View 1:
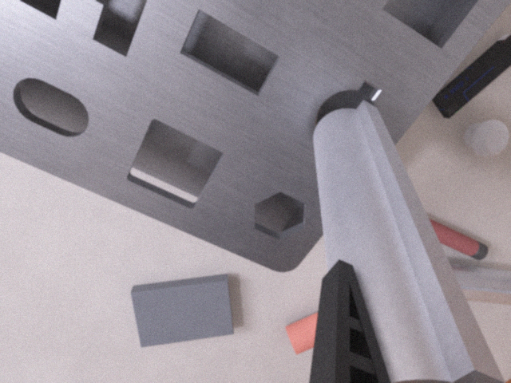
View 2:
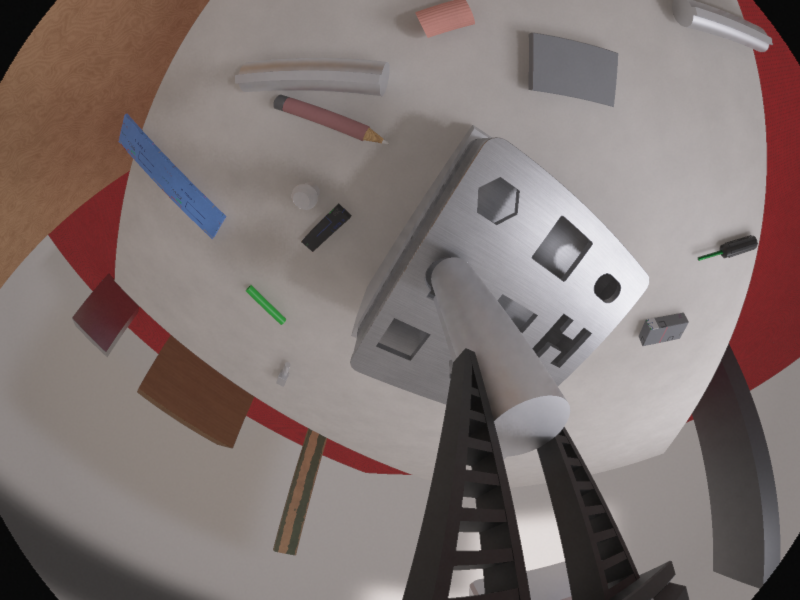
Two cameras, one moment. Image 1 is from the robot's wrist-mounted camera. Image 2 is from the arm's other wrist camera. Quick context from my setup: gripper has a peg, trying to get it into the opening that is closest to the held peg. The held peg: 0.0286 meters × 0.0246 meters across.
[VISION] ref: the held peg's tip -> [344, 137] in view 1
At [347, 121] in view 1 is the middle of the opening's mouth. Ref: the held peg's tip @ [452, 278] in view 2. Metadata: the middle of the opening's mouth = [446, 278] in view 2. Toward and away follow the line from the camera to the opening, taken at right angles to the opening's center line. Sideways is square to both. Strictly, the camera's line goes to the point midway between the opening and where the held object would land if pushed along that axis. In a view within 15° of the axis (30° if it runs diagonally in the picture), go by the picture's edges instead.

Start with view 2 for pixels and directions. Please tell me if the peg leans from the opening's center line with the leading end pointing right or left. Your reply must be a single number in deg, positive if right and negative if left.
-5

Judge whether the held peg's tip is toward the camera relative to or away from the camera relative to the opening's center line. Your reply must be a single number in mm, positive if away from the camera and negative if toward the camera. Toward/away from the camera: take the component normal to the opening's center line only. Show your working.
View 2: leading end at [452, 278], opening at [446, 278]
View 1: leading end at [344, 137], opening at [347, 121]
Let g be the gap along the axis, d the offset away from view 2's camera, and s the offset to the right in view 2
s ≈ 3.3 mm
In view 2 it looks 1.0 mm out along the axis: 0.46 g + 0.89 d - 0.02 s = 1.0
In view 1 it looks 4.8 mm out along the axis: 0.4 g - 0.89 d - 0.24 s = 4.8
Solving: g = 7.7 mm, d = -2.8 mm
=> -2.8

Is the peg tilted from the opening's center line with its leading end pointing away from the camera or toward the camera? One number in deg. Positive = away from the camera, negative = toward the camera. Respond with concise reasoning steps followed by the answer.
Leading end at [452, 278]
50 mm back along its center line: [476, 322]
If it were straight, that would be at [468, 331]
The difference has a component of 6.1 px toward the camera
At about 1.9 px/mm, that's 6.1 / 1.9 = 3.2 mm
Its tail end leans asin(3.2 / 50) = 4° that way, so its leading end points away from the camera
=> 4
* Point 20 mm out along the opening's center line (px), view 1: [357, 140]
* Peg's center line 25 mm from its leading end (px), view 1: [352, 170]
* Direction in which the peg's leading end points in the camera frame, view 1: [0.07, -0.58, 0.81]
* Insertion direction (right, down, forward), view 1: [0.01, -0.50, 0.86]
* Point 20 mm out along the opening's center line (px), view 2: [451, 294]
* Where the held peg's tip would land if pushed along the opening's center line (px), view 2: [450, 272]
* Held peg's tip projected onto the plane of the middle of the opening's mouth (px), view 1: [340, 130]

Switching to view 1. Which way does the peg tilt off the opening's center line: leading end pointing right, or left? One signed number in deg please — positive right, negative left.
6

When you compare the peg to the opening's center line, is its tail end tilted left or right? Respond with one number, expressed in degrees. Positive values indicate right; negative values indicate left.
-6

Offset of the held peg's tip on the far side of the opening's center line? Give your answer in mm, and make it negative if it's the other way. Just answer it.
2.0

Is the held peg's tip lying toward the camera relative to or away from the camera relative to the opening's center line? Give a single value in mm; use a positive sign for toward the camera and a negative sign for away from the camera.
-2.0
